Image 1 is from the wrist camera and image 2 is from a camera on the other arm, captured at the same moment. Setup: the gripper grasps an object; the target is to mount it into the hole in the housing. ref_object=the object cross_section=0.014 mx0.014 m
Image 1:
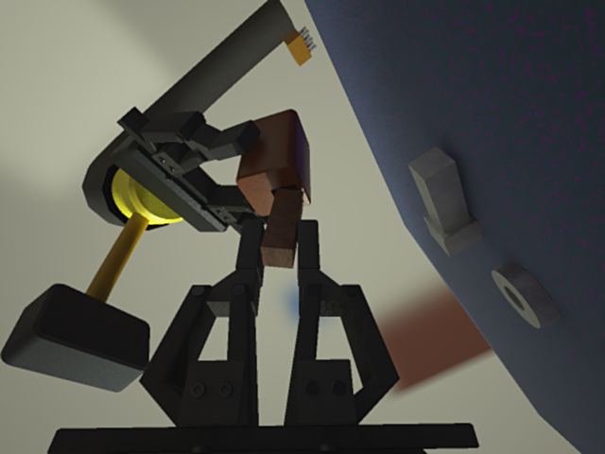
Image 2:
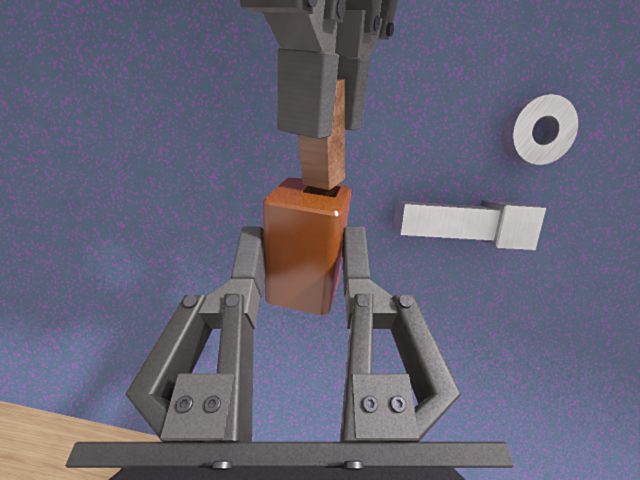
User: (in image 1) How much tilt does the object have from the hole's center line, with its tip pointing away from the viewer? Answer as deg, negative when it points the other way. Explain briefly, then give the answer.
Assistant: Tip at (290, 199)
30 mm back along its center line: (280, 242)
If it were straight, that would be at (288, 246)
The difference has a component of 2.6 px toward the viewer
At about 1.23 px/mm, that's 2.6 / 1.23 = 2.1 mm
Its tail end leans asin(2.1 / 30) = 4° that way, so its tip points away from the viewer
Final answer: 4
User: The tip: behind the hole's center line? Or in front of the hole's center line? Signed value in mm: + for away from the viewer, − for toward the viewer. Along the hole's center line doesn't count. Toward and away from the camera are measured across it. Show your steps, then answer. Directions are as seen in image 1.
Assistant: Image 1: tip at (290, 199), hole at (287, 196)
Image 2: tip at (323, 181), hole at (322, 189)
Let g be the gap along the axis, d the offset away from image 1's camera, and s the offset to the right in image 1
s ≈ 1.5 mm
In image 1 it looks 1.8 mm out along the axis: 0.71 g + 0.7 d = 1.8
In image 2 it looks 3.6 mm out along the axis: 0.94 g - 0.19 d + 0.29 s = 3.6
Solving: g = 3.2 mm, d = -0.7 mm
Final answer: -0.7
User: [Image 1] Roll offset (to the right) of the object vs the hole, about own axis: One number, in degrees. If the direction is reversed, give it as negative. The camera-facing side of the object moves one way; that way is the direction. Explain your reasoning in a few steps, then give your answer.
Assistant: Across its tip, its midline runs from (277, 198) to (303, 200)
Matched to the hole, that would run from (278, 201) to (302, 197)
So it's rolled about 19° to the right
Final answer: 19
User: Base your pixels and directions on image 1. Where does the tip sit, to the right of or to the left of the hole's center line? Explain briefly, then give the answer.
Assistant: Tip at (290, 199), hole at (287, 196)
Gap along the axis ≈ 3.2 mm
Pushed straight in, it lands at (290, 195)
Its miss has a component of 2.7 px to the right
Scale that way ≈ 1.85 px/mm
Offset = 2.7 / 1.85 = 1.5 mm
Final answer: right
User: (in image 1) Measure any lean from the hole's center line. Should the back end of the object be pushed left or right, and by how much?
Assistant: Right, 7°
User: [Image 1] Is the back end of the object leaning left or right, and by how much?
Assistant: Left, 7°
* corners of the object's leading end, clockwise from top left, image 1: (276, 188), (303, 190), (303, 210), (277, 208)
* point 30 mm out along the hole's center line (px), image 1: (285, 241)
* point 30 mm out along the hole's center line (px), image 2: (328, 116)
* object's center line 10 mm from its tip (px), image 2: (322, 158)
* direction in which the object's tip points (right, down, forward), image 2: [0.04, 0.83, 0.55]
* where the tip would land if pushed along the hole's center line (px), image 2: (323, 188)
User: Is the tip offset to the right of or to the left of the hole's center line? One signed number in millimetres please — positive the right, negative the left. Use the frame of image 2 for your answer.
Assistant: 0.3
